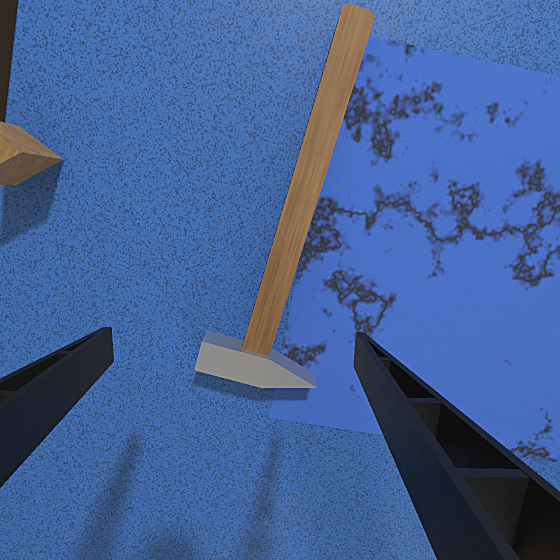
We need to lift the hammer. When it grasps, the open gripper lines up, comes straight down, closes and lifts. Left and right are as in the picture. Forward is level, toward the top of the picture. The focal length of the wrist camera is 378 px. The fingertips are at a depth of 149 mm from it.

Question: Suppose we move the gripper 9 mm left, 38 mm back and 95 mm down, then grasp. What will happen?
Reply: The fingers miss it, and close on air.
